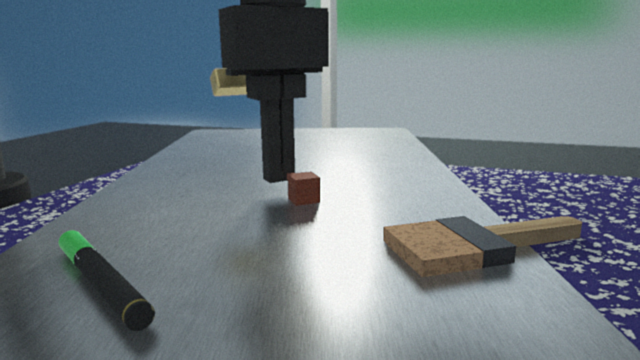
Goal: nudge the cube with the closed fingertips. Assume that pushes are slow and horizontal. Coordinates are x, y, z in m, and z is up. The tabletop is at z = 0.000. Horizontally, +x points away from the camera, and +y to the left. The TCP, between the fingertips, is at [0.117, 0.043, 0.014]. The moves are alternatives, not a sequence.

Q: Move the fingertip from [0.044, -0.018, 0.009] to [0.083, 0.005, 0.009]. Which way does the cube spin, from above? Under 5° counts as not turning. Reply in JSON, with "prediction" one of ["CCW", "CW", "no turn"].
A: {"prediction": "CCW"}

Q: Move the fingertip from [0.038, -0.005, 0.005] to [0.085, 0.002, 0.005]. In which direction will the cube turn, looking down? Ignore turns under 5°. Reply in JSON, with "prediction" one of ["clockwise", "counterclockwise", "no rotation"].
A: {"prediction": "counterclockwise"}

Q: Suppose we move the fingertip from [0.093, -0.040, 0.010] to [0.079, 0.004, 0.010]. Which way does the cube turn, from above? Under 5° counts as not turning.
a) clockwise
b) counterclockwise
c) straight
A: a

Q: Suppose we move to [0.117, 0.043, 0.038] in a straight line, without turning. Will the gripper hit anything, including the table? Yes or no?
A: No

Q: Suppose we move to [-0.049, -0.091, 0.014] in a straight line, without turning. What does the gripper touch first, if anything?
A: The cube

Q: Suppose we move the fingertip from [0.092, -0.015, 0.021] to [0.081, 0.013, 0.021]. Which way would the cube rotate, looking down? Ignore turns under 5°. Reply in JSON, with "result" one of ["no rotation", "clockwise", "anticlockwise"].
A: {"result": "clockwise"}

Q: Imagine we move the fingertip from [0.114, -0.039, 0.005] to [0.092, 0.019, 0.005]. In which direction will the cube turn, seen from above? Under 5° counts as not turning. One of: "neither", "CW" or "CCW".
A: CCW

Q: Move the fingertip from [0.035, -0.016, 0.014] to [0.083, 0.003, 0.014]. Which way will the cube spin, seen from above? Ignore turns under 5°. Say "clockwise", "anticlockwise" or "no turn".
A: anticlockwise

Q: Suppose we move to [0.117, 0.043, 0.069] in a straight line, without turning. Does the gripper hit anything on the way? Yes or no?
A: No

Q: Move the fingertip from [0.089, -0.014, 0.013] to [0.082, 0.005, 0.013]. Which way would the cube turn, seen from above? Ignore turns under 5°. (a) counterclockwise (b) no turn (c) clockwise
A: c
